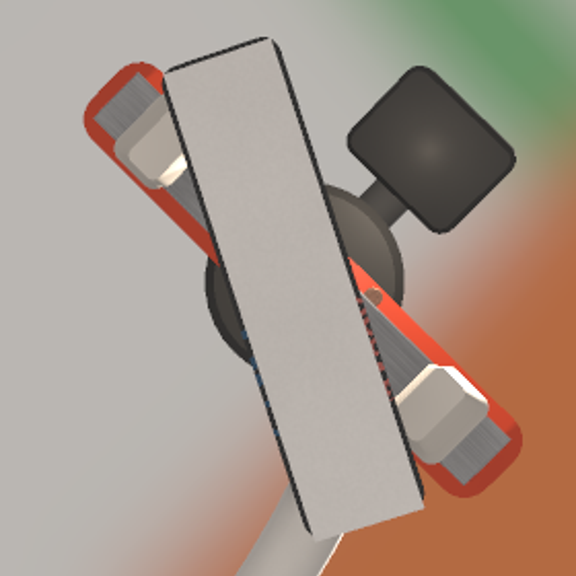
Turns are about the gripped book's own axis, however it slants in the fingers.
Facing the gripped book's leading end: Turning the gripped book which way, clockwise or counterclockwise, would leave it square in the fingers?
Counterclockwise
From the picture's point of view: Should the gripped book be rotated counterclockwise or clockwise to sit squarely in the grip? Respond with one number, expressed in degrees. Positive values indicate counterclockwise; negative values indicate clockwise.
+27.2
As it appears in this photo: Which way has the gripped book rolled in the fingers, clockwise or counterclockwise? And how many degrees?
27.2° clockwise
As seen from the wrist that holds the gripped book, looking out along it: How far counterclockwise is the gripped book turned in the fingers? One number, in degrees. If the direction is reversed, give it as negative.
+27.2
